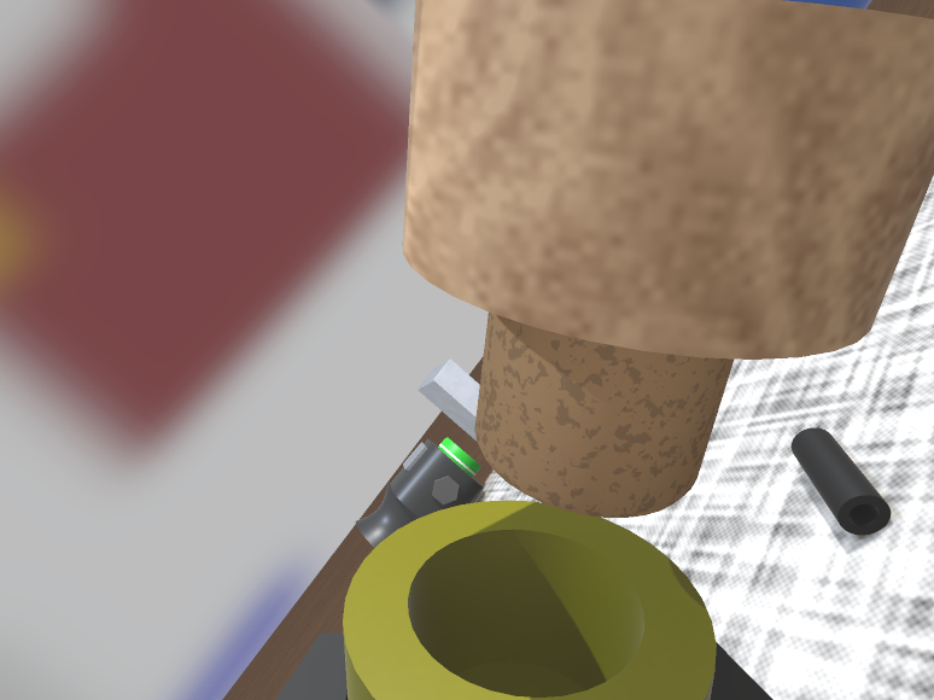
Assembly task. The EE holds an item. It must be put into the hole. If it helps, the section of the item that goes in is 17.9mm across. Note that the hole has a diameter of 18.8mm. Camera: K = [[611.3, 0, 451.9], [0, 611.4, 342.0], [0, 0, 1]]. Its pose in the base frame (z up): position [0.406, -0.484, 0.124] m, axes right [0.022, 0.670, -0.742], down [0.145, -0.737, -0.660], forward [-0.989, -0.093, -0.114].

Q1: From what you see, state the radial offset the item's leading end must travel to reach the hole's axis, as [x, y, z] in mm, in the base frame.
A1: [4.1, -3.8, 3.2]
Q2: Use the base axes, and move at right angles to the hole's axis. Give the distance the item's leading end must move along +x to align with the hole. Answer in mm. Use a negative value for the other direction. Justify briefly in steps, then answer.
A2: Move right ≈ -4.0 mm, along [0.21, 0.63, -0.75]
Move farther from the camera ≈ -5.1 mm, along [-0.96, 0.26, -0.05]
x: -4.0 × 0.21 + -5.1 × -0.96 = 4.1 mm
Final answer: 4.1
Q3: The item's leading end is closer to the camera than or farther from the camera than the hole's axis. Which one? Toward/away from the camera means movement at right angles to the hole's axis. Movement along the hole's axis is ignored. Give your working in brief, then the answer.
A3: Tip at x=581, y=447, hole at x=523, y=598
Gap along the axis ≈ 11.4 mm
Pushed straight in, it lands at x=573, y=564
Its miss has a component of 39.9 px farther from the camera
Scale that way ≈ 7.87 px/mm
Offset = 39.9 / 7.87 = 5.1 mm
Final answer: farther
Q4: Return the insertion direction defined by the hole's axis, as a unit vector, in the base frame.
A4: [-0.16, -0.73, -0.66]
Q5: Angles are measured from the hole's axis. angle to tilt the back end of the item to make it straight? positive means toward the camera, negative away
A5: -6°
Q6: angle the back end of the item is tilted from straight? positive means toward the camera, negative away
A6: +6°
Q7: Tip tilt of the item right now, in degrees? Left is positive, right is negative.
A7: +6°
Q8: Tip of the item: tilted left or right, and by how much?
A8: Left by 6°
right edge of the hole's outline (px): x=643, y=614
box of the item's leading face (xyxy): [479, 395, 689, 517]
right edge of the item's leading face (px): x=688, y=466
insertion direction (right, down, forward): [0.00, 0.95, 0.30]
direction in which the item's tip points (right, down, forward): [-0.09, 0.90, 0.42]
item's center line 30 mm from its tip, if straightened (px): x=610, y=45
